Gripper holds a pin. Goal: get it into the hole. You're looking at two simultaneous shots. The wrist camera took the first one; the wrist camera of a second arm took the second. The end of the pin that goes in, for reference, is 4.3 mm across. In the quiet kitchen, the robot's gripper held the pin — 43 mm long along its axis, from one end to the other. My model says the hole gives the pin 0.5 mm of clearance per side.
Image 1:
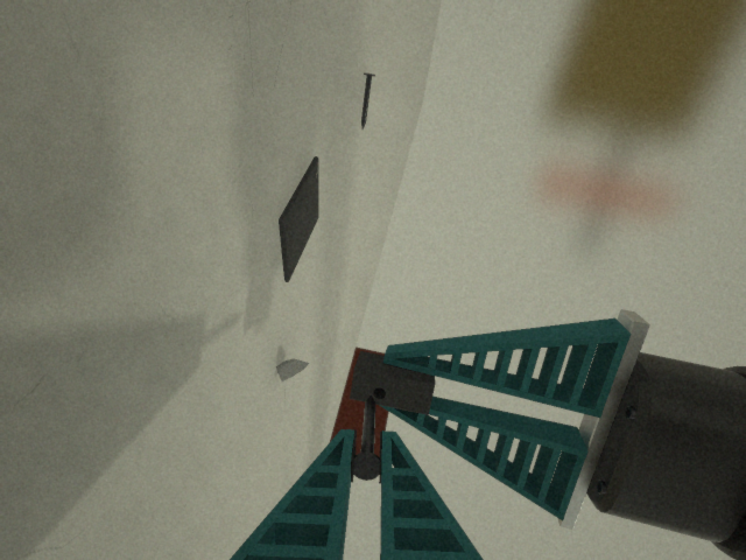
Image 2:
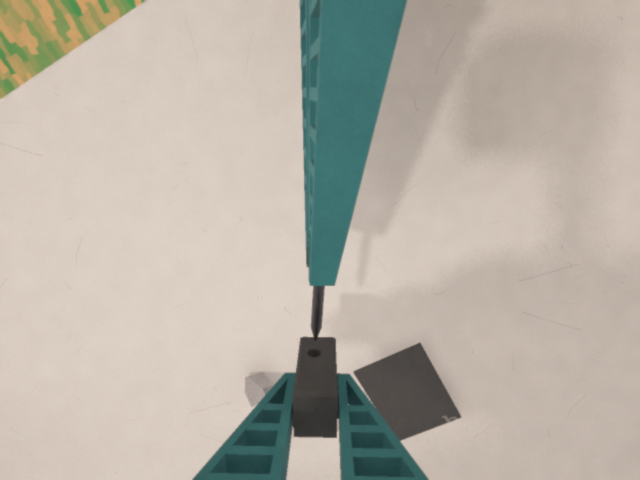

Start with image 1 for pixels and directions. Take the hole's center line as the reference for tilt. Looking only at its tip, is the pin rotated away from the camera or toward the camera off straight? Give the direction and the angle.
Away from the camera, 4°
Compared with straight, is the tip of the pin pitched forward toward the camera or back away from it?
The tip is pitched back away from the camera.
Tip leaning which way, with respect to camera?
Away from the camera.
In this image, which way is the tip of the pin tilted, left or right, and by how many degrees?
Left, 5 degrees
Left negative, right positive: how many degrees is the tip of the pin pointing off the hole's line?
-5°
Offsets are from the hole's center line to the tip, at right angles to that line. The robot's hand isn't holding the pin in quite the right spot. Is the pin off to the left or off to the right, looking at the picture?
It's off to the left.
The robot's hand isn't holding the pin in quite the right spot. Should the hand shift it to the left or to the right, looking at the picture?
It should shift it to the right.
